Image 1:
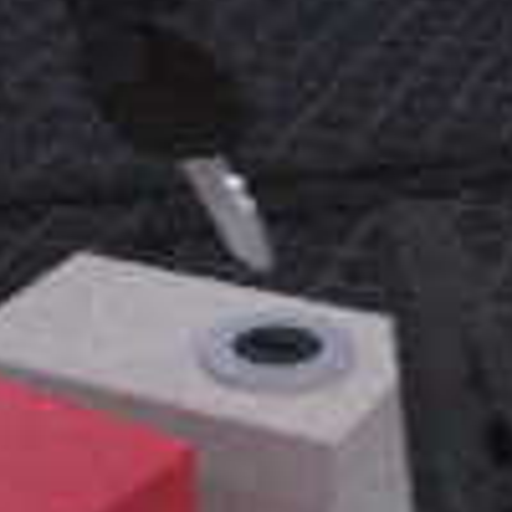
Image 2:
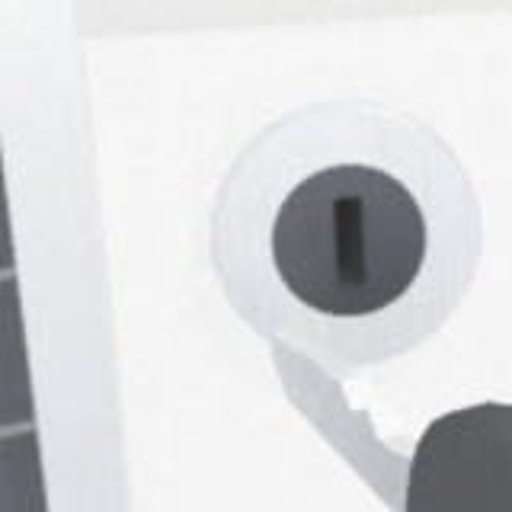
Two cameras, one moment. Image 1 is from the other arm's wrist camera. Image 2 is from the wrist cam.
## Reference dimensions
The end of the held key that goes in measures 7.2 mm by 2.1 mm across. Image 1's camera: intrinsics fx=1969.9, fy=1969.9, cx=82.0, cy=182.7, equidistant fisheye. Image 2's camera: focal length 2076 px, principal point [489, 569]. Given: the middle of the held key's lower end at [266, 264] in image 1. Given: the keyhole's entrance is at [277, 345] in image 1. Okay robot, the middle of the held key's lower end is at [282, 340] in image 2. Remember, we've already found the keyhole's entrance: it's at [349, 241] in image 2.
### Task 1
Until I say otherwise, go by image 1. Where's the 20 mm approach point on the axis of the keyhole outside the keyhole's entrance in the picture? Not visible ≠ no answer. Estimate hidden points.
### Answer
[278, 217]
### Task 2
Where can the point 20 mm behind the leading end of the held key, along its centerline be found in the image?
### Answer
[207, 161]
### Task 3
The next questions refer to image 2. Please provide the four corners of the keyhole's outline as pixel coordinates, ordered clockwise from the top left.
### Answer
[332, 198], [361, 195], [366, 283], [337, 286]
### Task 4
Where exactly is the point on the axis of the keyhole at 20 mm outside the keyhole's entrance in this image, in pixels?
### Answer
[384, 310]
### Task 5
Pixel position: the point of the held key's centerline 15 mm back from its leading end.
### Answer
[377, 439]
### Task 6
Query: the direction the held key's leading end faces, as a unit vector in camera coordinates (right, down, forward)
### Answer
[-0.54, -0.57, 0.62]
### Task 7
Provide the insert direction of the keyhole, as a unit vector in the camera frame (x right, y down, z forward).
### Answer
[-0.19, -0.40, 0.90]
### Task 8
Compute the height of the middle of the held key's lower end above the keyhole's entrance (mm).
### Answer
9
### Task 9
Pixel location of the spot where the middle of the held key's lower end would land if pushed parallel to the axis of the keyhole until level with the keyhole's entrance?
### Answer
[271, 308]
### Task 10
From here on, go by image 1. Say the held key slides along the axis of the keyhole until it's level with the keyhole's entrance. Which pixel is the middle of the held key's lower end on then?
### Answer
[266, 319]
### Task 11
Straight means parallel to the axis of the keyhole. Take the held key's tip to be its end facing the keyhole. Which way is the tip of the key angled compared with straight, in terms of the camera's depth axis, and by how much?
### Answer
Away from the camera, 14°
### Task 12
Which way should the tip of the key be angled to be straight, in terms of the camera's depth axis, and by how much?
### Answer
Toward the camera, 14°
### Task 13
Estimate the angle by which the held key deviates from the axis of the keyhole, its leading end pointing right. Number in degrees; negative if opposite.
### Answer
25
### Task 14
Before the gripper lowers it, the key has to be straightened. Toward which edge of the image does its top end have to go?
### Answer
Right
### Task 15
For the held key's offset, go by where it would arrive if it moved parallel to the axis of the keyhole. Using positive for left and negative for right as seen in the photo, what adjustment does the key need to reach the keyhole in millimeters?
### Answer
-2 mm
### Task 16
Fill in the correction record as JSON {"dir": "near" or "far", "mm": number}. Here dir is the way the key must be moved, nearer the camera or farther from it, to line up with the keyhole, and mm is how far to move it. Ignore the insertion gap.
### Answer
{"dir": "near", "mm": 8}
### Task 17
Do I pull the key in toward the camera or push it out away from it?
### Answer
Pull it in toward the camera, 8 mm.
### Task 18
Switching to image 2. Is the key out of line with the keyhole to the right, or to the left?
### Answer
left
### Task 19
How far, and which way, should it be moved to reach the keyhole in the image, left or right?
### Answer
8 mm right
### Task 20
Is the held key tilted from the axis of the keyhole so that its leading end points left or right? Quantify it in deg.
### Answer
16° left
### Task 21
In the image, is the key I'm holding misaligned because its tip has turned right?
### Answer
No
